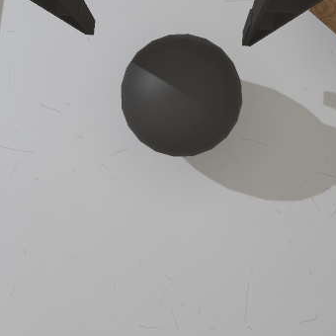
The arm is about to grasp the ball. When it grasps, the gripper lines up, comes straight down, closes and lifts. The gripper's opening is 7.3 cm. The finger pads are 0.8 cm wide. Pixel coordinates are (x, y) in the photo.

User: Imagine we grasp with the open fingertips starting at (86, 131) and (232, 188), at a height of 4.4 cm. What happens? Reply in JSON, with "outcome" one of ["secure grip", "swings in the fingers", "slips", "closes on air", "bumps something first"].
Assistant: {"outcome": "closes on air"}
